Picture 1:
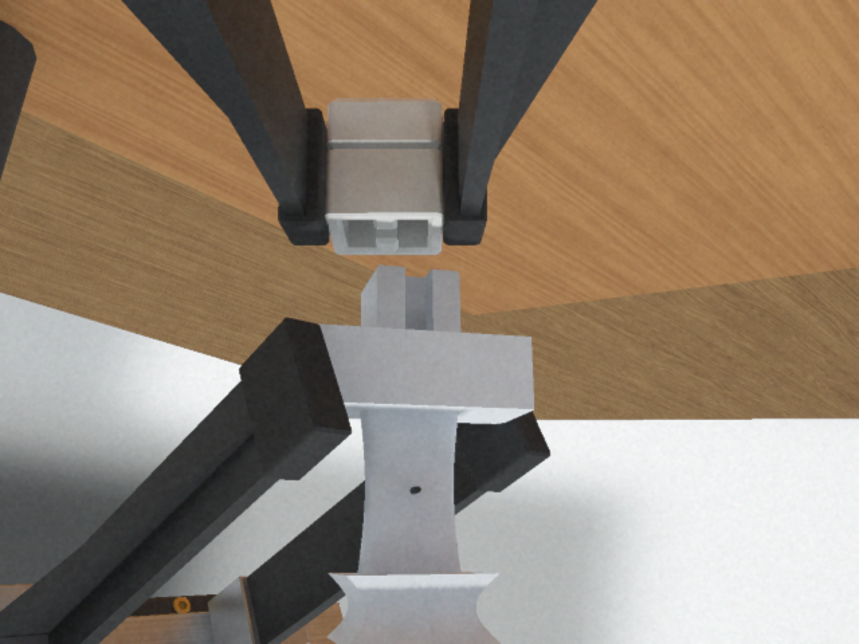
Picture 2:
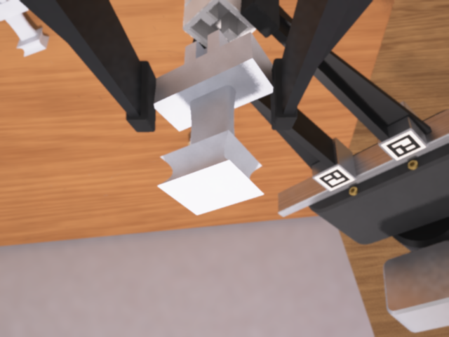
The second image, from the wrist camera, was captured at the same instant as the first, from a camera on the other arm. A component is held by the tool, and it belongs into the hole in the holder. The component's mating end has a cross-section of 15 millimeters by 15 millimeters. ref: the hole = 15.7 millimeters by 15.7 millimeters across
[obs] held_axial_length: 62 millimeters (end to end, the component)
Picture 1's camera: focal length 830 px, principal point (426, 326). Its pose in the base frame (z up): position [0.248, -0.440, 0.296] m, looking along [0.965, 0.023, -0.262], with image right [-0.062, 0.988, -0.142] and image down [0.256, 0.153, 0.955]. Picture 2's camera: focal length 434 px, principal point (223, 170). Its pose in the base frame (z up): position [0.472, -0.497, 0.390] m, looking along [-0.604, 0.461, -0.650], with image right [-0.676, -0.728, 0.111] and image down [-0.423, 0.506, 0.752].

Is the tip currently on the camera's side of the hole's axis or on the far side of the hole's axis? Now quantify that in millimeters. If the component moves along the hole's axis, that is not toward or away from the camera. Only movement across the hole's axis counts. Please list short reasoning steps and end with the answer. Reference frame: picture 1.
Picture 1: tip at (408, 280), hole at (386, 236)
Picture 2: tip at (212, 50), hole at (219, 28)
Let g be the gap along the axis, d the offset away from picture 1's camera, and s the offset to the right in picture 1
s ≈ 4.2 mm
In picture 1 it looks 8.0 mm out along the axis: 0.93 g + 0.36 d - 0.01 s = 8.0
In picture 2 it looks 8.1 mm out along the axis: 0.6 g - 0.57 d + 0.56 s = 8.1
Solving: g = 8.9 mm, d = -0.7 mm
Answer: Camera's side, 0.7 mm
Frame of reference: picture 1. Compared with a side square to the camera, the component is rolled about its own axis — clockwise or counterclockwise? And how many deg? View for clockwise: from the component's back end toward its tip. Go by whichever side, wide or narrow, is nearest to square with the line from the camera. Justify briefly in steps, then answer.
Across its tip, its midline runs from (370, 277) to (445, 283)
Square to the camera, that would run from (370, 280) to (447, 280)
So it's rolled about 14° clockwise
Answer: Clockwise, 14 degrees
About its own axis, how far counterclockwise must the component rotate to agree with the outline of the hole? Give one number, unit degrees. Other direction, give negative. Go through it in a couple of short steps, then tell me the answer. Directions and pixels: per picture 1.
Across its tip, its midline runs from (370, 277) to (445, 283)
Matched to the hole, that would run from (370, 280) to (447, 280)
So it's rolled about 15° clockwise
Answer: +15
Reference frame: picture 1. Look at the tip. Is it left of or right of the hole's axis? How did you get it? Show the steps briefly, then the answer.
Tip at (408, 280), hole at (386, 236)
Gap along the axis ≈ 8.8 mm
Pushed straight in, it lands at (408, 235)
Its miss has a component of 22.6 px right
Scale that way ≈ 5.33 px/mm
Offset = 22.6 / 5.33 = 4.2 mm
Answer: Right
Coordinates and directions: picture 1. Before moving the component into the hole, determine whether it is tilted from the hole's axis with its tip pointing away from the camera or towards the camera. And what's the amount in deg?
Away, 1 degree
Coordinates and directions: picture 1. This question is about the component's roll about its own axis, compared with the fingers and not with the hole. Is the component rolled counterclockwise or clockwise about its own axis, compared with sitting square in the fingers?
Counterclockwise
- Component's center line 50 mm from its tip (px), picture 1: (409, 561)
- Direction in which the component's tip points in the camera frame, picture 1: [-0.01, -0.96, 0.26]
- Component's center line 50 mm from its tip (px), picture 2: (211, 156)
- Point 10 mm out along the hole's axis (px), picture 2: (219, 45)
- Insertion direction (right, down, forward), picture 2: [0.00, -0.82, 0.57]
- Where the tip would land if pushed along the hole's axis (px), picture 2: (213, 36)
